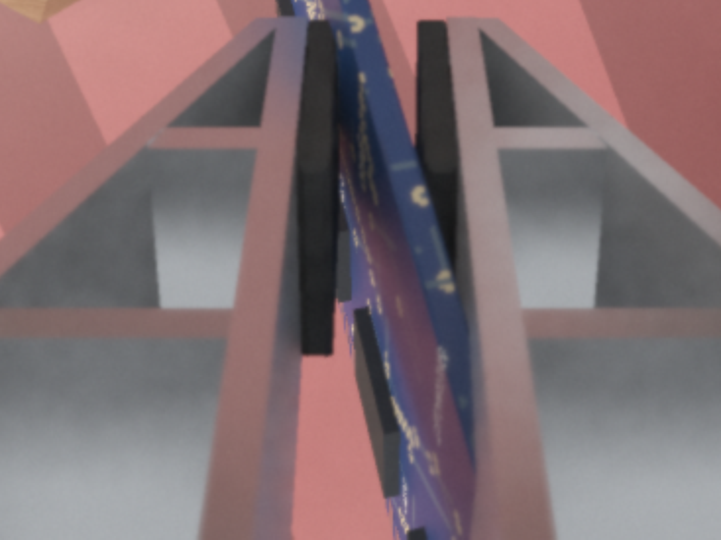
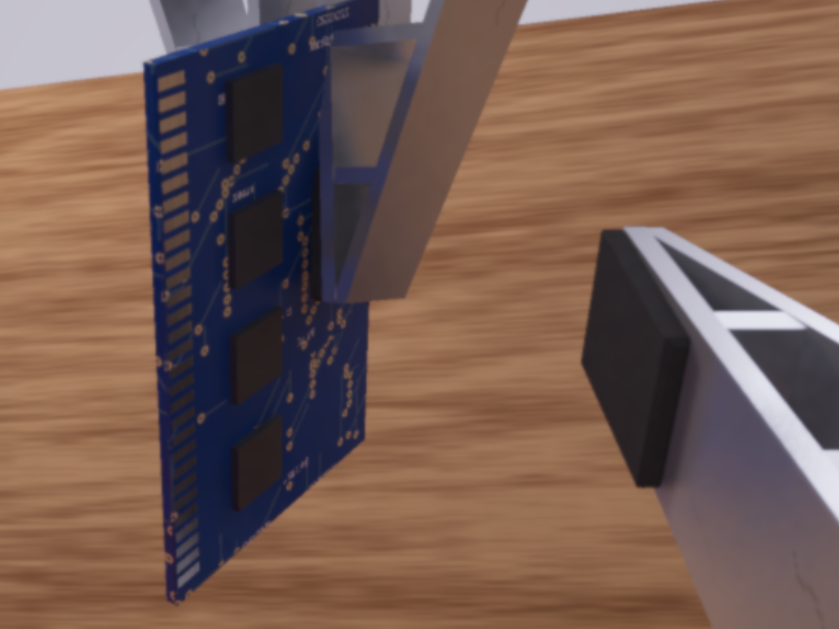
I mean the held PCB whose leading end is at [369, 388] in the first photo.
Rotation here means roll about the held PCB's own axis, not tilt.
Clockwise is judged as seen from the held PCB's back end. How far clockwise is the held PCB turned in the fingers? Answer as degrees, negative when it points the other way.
-13
